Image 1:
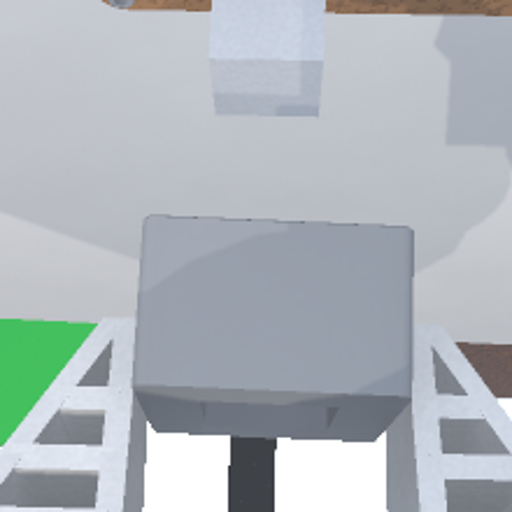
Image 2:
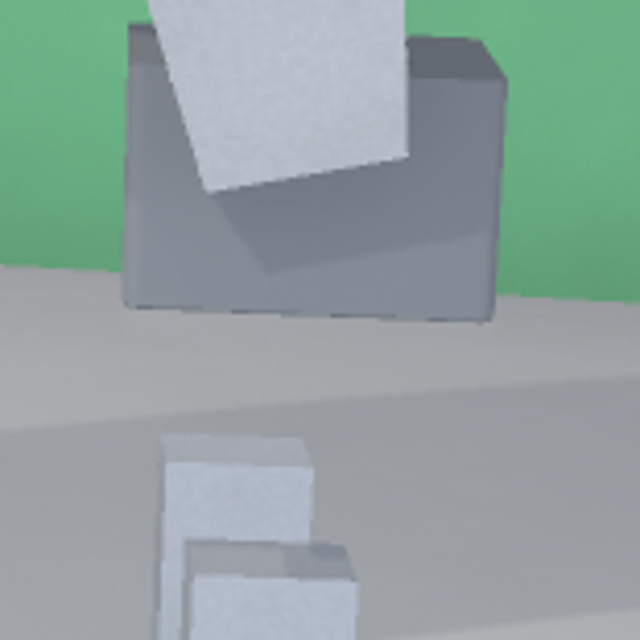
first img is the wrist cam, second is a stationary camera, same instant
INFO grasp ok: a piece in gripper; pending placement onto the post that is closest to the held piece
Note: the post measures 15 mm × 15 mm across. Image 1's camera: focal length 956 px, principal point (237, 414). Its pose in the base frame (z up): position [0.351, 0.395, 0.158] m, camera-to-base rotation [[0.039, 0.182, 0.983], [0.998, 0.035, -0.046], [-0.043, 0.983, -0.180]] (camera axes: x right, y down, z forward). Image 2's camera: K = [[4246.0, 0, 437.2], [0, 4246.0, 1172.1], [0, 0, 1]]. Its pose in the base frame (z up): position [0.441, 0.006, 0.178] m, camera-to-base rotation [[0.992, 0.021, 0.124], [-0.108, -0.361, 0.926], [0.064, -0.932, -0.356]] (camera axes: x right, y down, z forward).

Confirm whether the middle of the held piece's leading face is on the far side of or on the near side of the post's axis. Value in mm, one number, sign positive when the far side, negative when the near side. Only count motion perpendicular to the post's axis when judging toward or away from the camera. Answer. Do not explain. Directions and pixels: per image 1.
1.8
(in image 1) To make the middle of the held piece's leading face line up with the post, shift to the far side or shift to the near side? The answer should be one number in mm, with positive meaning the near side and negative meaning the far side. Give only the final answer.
1.8
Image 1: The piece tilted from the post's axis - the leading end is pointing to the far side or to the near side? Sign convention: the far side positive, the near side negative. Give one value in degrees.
0.6
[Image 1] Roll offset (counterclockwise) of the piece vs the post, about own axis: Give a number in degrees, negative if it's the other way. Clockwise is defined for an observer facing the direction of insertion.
-2.2
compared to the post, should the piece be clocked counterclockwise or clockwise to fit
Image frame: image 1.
counterclockwise
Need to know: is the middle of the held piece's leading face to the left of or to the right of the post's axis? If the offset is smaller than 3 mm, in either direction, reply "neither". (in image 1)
neither
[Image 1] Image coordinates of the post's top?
(266, 89)
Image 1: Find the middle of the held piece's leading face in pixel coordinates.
(273, 266)
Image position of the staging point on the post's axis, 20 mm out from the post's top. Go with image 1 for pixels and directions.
(261, 226)
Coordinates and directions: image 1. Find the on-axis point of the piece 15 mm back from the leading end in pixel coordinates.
(269, 374)
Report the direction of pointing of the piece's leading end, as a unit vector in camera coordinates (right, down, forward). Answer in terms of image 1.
[0.05, -0.98, 0.19]
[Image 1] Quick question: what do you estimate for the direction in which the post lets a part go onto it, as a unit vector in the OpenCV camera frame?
[0.04, -0.98, 0.18]
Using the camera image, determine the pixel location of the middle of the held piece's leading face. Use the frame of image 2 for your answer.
(302, 285)
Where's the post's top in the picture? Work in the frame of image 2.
(270, 559)
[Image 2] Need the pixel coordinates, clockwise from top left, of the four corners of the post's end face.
(184, 538), (343, 544), (358, 581), (193, 575)
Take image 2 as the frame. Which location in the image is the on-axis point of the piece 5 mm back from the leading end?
(304, 229)
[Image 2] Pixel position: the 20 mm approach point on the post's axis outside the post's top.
(281, 342)
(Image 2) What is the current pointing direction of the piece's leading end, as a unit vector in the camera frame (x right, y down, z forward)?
[-0.05, 0.93, 0.36]
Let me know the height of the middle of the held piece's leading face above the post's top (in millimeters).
24.9
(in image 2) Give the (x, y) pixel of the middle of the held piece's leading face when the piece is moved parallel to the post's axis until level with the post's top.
(288, 555)
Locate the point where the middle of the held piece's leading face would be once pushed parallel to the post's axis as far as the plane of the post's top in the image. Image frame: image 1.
(280, 96)
